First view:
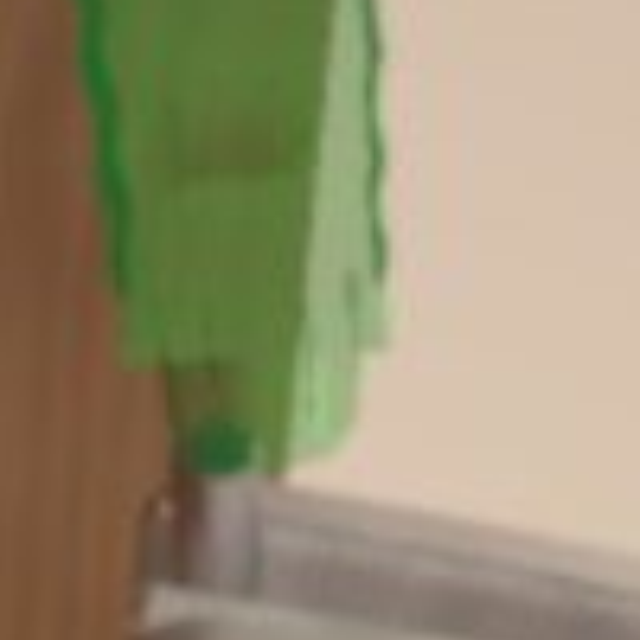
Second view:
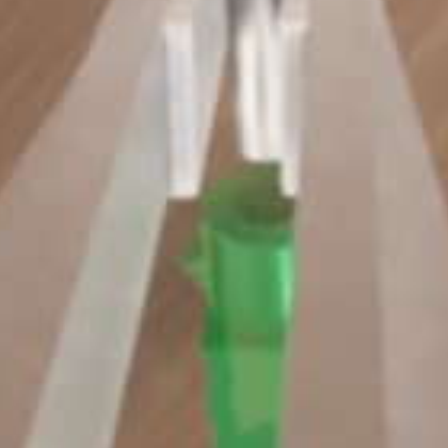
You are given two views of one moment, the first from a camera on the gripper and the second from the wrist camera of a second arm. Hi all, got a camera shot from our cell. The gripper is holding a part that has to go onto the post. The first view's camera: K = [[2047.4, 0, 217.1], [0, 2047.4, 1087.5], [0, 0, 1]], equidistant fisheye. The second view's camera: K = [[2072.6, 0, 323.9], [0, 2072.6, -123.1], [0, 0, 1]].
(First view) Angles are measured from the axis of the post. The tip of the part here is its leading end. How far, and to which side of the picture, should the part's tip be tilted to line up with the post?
4° to the left

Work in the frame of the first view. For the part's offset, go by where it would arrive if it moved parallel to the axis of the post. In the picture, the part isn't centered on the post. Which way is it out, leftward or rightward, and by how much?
Rightward, 2.9 mm

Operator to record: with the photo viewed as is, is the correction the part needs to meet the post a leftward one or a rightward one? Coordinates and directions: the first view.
Leftward

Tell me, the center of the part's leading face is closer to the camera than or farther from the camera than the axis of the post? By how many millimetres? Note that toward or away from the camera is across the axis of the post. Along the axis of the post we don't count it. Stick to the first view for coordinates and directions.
closer, 0.1 mm
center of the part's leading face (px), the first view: (263,408)
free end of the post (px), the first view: (215,450)
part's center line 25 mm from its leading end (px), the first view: (235,64)
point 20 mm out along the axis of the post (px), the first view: (215,191)
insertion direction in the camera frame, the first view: [0.00, 0.48, 0.88]
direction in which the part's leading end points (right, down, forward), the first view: [0.07, 0.47, 0.88]
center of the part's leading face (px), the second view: (269,202)
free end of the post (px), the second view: (268,146)
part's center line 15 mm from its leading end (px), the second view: (279,338)
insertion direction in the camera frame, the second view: [-0.03, -0.90, -0.43]
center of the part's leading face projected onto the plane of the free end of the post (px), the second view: (266,165)
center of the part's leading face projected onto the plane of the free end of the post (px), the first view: (262,452)

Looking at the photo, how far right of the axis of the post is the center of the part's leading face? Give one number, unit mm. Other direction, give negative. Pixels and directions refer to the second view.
-0.2

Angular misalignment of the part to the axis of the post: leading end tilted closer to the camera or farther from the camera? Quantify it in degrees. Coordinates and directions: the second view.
closer, 4°

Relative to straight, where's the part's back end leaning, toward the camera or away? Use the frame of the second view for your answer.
It's leaning away from the camera.
